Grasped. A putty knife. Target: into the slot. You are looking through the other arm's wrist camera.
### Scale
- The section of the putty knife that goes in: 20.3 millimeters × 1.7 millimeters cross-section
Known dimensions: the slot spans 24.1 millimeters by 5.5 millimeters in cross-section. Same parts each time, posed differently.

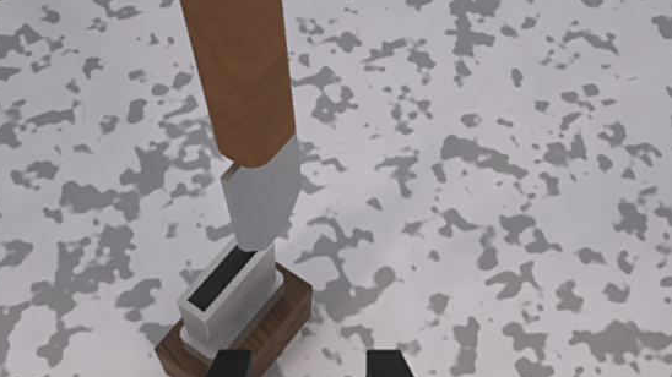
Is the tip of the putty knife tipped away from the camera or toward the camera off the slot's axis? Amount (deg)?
Toward, 3°
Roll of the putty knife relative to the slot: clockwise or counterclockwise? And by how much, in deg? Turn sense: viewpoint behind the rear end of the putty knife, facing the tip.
0°
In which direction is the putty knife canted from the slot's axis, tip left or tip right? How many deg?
Right, 4°
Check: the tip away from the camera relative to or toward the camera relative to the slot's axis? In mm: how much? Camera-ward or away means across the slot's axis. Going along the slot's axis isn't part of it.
Toward, 3.0 mm
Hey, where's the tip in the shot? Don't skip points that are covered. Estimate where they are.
(274, 237)
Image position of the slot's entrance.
(226, 271)

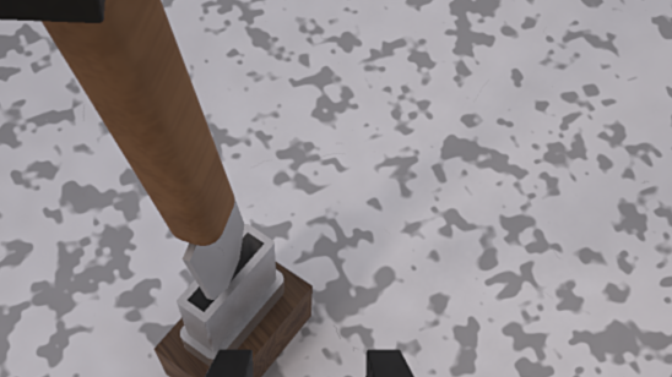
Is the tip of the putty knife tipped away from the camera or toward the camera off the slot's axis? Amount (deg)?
Away, 5°
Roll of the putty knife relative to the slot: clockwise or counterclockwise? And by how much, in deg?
Counterclockwise, 16°
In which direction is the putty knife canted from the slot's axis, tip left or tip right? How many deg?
Right, 7°
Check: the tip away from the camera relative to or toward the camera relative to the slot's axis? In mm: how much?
Toward, 1.6 mm
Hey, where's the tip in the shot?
(232, 273)
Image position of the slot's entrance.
(226, 271)

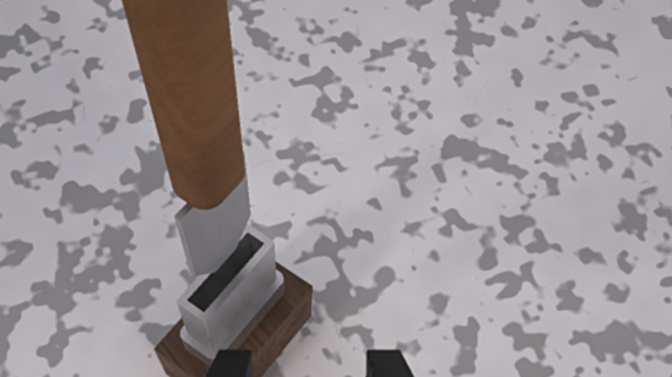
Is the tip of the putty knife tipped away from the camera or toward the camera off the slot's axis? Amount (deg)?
0°
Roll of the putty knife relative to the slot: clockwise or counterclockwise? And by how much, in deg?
0°
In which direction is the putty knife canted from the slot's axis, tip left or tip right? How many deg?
0°
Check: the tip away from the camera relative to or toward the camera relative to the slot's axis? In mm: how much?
0.0 mm
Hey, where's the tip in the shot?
(224, 259)
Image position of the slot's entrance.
(226, 271)

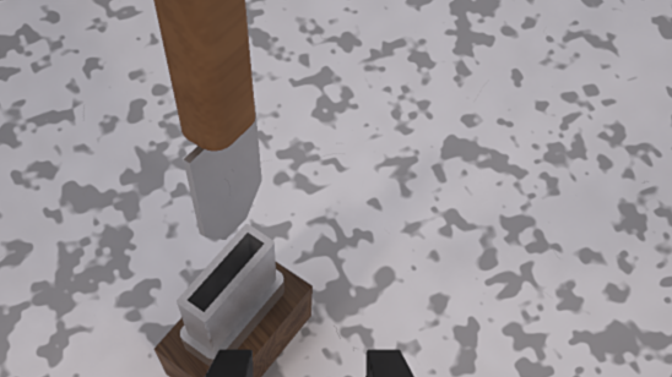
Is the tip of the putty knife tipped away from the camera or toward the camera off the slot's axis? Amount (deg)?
Toward, 6°
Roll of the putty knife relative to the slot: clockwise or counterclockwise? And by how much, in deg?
0°
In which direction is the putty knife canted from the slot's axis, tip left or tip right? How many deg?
0°
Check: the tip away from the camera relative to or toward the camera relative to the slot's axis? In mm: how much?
Away, 4.5 mm
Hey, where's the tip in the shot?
(234, 228)
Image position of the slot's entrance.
(226, 271)

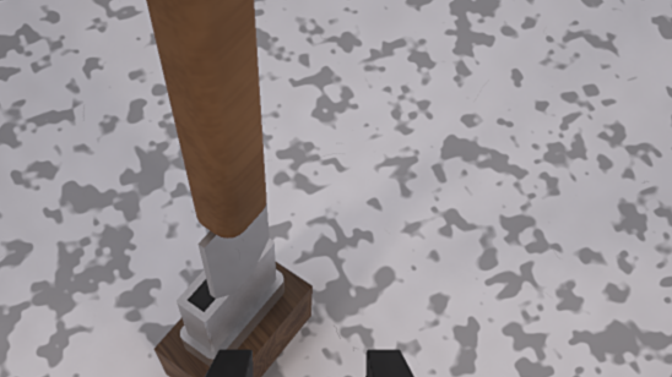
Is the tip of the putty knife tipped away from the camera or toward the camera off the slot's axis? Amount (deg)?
0°
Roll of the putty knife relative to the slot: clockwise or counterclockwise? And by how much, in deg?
0°
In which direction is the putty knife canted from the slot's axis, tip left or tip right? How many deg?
0°
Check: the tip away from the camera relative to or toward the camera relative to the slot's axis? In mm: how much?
Toward, 3.6 mm
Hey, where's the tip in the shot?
(242, 281)
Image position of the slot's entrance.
(226, 271)

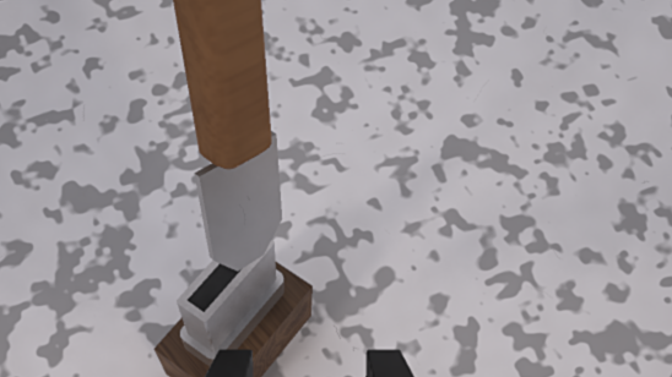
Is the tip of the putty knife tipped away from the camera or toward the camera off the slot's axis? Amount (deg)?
Toward, 16°
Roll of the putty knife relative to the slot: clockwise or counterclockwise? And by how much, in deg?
Clockwise, 11°
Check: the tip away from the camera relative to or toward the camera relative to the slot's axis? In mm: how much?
Toward, 2.4 mm
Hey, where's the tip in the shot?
(249, 262)
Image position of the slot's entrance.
(226, 271)

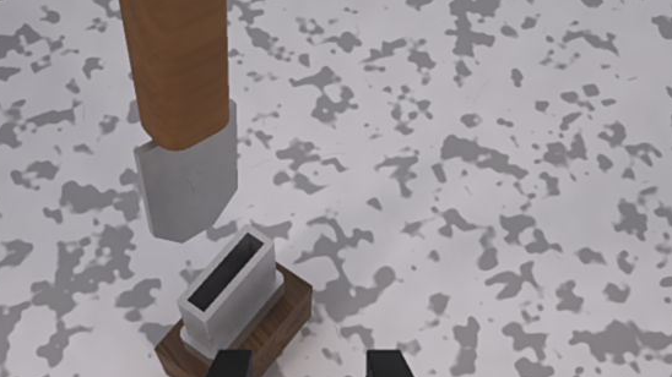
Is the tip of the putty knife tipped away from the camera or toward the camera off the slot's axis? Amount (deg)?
Toward, 3°
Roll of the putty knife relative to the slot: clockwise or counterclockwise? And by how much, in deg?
Clockwise, 15°
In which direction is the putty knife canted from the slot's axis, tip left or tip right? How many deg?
Left, 4°
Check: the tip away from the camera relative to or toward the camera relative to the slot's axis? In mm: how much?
Toward, 4.8 mm
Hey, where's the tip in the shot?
(197, 232)
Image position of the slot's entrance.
(226, 271)
